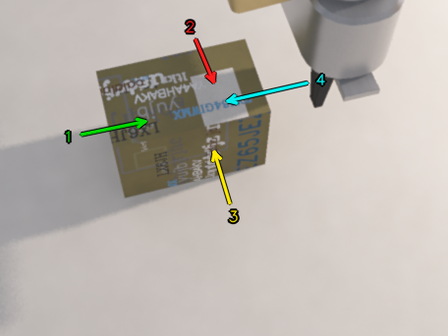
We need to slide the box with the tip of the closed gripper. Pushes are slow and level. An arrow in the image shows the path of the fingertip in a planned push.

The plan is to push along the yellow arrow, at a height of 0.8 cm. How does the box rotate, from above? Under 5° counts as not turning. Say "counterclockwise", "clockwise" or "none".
counterclockwise
